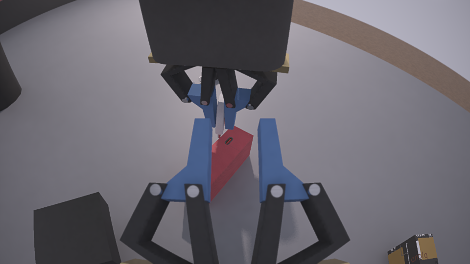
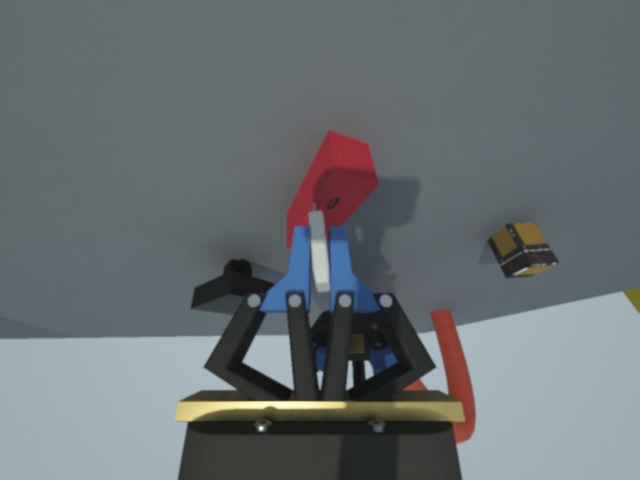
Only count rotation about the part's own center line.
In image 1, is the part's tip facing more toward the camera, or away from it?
away
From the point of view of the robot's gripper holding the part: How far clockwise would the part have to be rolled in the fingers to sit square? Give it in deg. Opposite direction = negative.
4
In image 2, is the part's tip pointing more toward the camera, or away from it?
away
